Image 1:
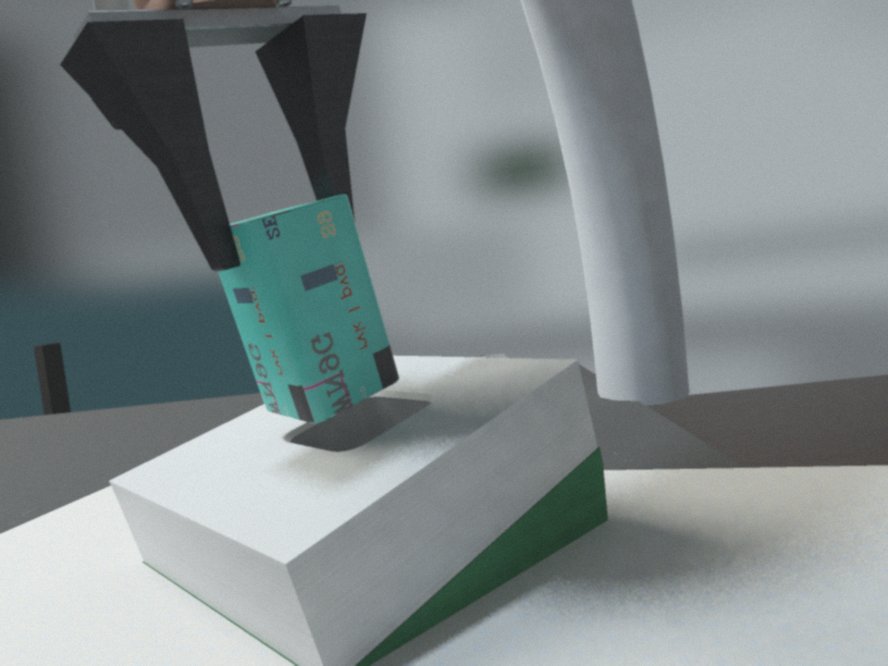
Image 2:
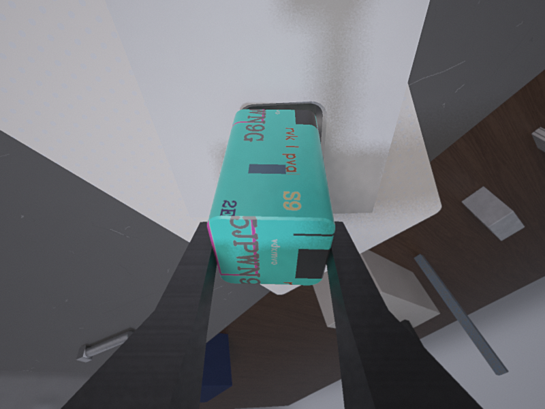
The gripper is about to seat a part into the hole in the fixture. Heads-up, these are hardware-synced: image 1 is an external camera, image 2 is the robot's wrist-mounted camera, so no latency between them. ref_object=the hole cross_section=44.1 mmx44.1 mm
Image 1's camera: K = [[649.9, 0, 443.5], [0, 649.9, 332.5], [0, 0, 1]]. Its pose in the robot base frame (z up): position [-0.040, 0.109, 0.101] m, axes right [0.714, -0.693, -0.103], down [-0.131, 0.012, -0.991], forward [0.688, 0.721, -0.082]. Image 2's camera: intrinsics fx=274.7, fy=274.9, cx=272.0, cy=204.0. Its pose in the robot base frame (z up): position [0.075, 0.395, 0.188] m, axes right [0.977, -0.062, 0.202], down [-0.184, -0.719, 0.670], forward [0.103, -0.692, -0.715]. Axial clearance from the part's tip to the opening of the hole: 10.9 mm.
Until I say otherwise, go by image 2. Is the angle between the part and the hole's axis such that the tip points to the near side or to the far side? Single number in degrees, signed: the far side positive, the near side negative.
-1

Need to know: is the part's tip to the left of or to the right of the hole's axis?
left

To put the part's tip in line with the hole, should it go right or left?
right

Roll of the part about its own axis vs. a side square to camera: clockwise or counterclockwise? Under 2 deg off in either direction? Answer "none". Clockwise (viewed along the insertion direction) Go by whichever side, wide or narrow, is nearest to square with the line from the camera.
none

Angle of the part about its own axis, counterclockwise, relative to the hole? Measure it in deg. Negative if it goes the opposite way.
-4

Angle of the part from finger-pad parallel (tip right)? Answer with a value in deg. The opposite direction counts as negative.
2

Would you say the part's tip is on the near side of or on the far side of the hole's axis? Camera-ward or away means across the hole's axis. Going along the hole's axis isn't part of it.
near side

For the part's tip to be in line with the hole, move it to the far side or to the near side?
far side
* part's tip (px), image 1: (333, 395)
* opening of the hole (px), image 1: (359, 417)
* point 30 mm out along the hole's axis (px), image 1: (335, 344)
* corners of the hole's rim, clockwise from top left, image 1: (281, 437), (367, 391), (437, 397), (348, 451)
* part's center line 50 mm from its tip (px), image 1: (293, 269)
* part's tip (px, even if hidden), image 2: (274, 145)
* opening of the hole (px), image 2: (283, 143)
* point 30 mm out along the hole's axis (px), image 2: (283, 175)
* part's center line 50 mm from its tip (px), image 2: (272, 213)
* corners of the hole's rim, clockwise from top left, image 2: (239, 108), (324, 104), (319, 172), (249, 175)
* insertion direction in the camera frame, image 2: [0.02, -0.69, 0.72]
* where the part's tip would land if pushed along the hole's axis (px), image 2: (275, 134)
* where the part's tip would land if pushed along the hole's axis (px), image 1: (341, 421)

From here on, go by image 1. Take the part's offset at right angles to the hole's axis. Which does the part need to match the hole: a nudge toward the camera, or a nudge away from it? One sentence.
It needs a nudge toward the camera.

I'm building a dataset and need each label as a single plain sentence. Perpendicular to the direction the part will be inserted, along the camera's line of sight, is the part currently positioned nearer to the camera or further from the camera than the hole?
It is positioned further from the camera.

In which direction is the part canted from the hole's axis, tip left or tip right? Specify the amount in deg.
0 deg

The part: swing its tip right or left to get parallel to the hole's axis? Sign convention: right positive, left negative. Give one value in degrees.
0
